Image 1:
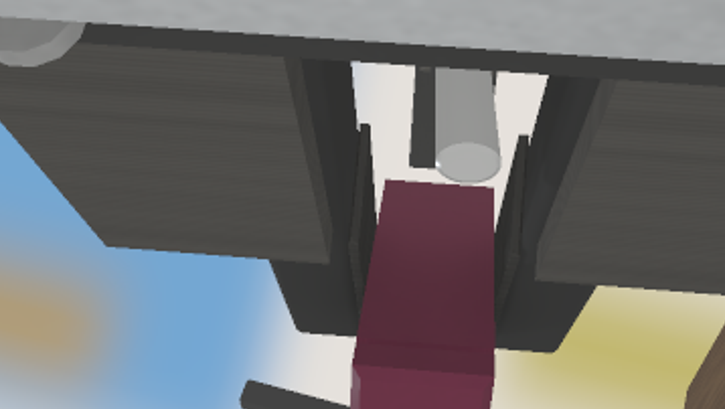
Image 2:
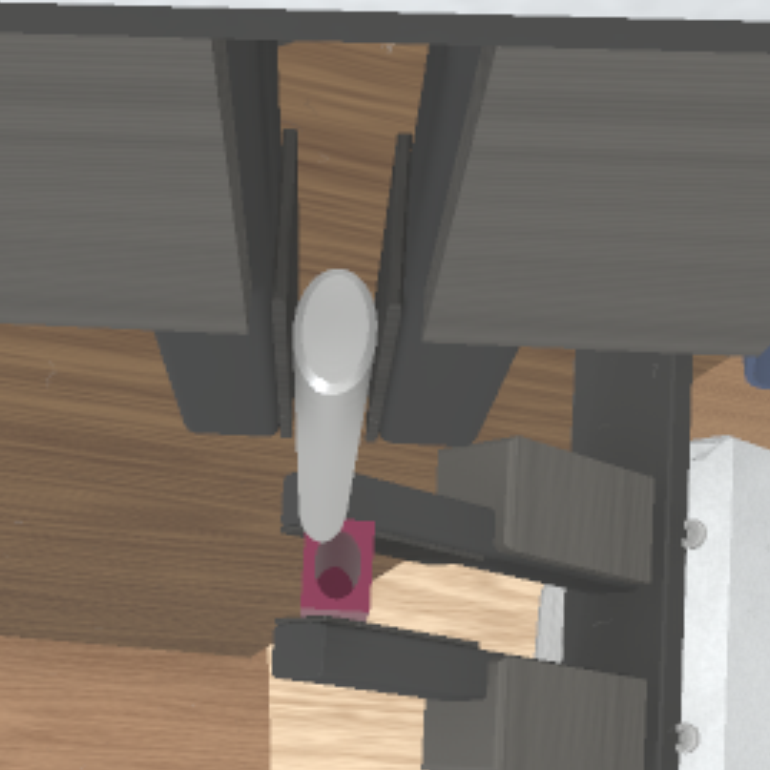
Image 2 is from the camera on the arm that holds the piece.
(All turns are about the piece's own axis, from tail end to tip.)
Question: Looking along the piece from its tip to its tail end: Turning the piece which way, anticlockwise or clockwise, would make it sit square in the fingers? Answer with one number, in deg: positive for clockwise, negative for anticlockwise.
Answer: 0
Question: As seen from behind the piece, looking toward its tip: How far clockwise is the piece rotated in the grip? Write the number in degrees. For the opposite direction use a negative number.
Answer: 0
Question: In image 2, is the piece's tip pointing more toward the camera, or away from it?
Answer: Away
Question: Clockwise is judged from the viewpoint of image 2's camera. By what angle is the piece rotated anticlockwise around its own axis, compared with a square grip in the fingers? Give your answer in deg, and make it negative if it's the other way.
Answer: 0
